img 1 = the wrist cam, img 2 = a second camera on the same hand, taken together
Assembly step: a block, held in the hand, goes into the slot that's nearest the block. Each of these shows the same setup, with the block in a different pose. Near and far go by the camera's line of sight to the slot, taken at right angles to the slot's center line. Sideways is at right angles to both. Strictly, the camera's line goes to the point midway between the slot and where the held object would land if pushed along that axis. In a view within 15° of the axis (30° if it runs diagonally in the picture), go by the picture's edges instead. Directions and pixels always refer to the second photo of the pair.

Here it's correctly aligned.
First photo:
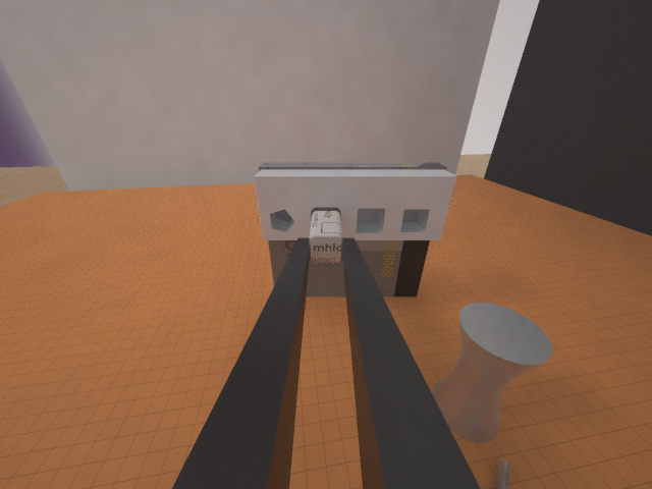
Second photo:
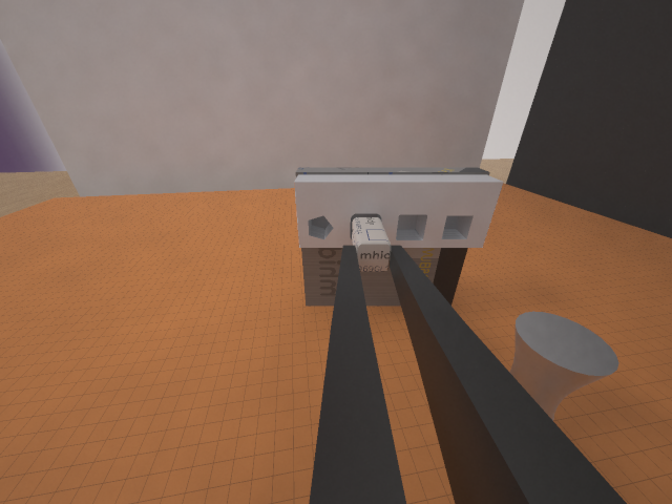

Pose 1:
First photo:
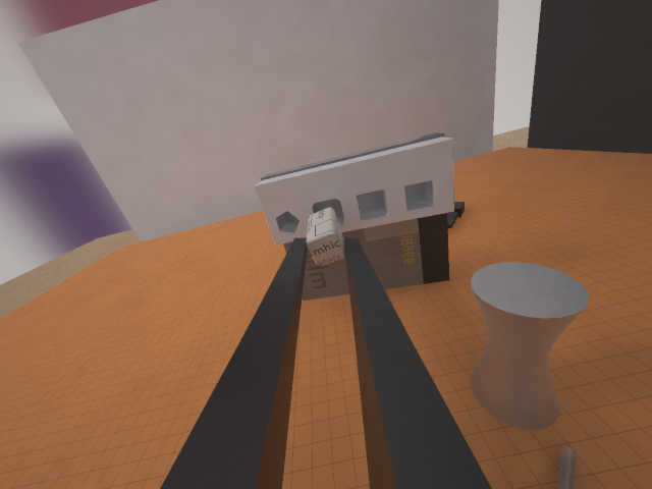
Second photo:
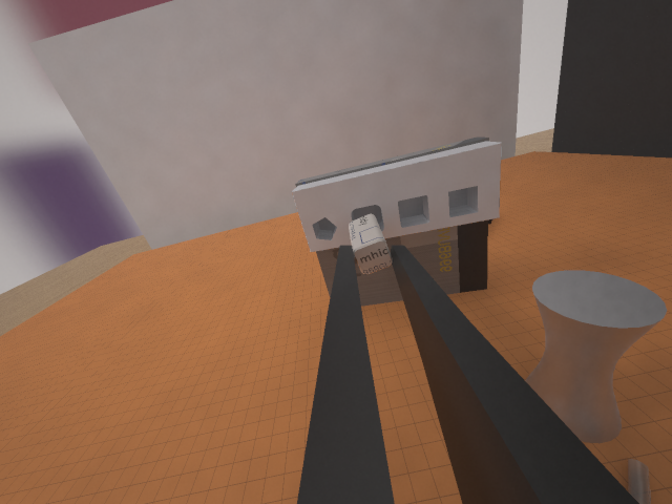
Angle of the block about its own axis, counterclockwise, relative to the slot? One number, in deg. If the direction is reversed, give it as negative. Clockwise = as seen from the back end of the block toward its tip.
10
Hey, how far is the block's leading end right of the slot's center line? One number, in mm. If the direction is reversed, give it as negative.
-2.1
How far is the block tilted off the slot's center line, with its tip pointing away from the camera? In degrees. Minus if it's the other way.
-5
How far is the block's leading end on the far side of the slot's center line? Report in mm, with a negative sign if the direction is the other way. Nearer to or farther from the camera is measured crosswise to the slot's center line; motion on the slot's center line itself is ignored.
2.6
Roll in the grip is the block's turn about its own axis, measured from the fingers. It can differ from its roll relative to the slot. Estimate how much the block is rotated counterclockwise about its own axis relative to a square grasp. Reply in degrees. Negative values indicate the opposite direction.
24
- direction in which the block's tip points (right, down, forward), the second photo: [-0.02, -0.50, 0.86]

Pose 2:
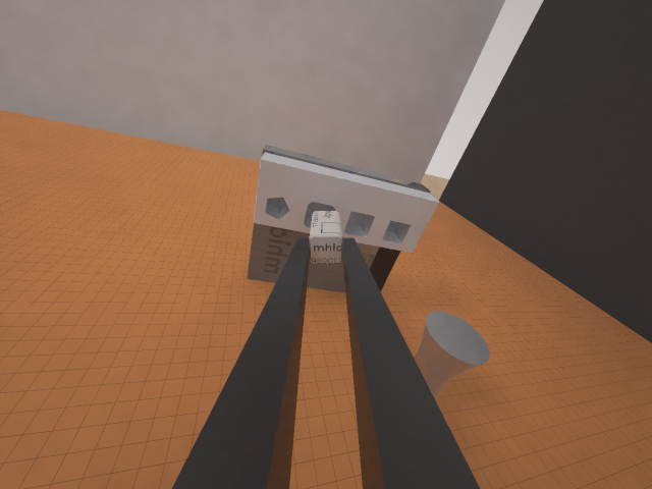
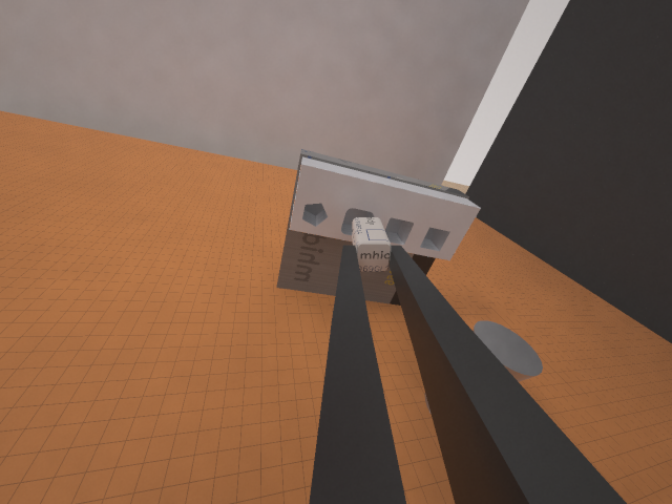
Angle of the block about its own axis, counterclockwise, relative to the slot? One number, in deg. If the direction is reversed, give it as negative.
15
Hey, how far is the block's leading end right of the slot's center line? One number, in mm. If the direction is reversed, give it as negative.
3.8
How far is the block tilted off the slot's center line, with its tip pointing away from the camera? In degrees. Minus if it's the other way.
4
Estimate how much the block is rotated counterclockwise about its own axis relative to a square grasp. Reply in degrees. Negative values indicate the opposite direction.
0
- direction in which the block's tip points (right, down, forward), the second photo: [0.00, -0.49, 0.87]

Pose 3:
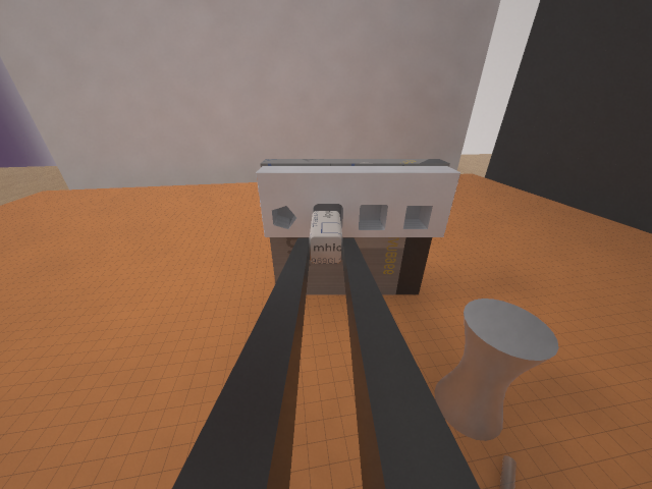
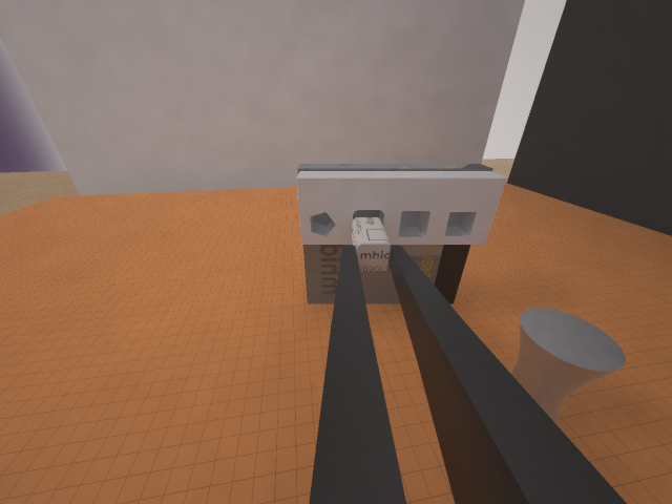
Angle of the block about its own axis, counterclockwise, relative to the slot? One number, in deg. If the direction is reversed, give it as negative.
0
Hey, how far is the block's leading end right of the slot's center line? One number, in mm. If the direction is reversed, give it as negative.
-2.1
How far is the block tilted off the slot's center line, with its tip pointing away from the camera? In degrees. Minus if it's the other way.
0
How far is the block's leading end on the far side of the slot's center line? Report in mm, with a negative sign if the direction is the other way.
1.9
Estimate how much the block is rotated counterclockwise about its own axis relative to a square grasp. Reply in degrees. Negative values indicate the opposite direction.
0
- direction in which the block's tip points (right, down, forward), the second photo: [0.00, -0.49, 0.87]

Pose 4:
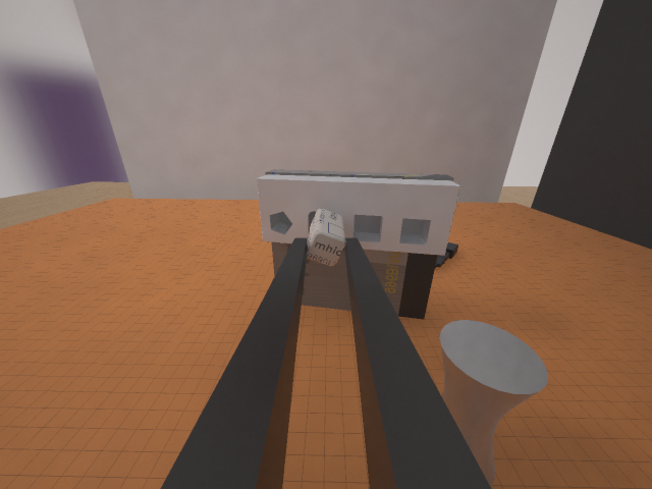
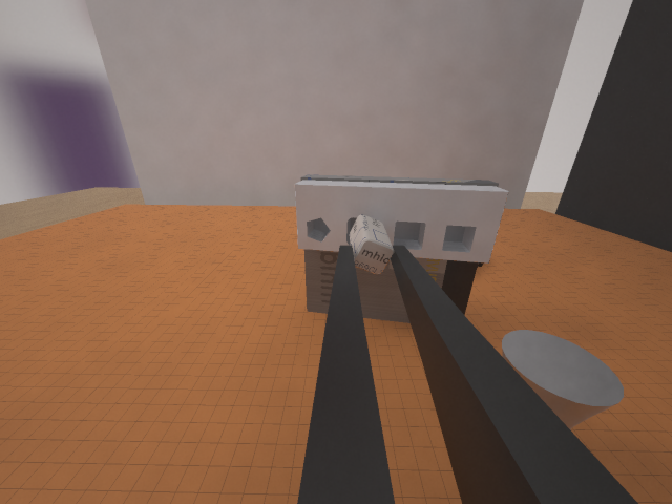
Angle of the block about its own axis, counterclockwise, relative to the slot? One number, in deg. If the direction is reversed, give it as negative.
-23
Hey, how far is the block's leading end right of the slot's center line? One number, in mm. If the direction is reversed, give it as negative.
2.2
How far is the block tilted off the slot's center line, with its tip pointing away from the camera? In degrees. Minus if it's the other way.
-4
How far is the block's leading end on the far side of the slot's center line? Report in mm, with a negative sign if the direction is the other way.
-3.2
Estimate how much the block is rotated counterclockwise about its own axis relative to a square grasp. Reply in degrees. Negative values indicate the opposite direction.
-23
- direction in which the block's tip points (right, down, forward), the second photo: [0.00, -0.49, 0.87]
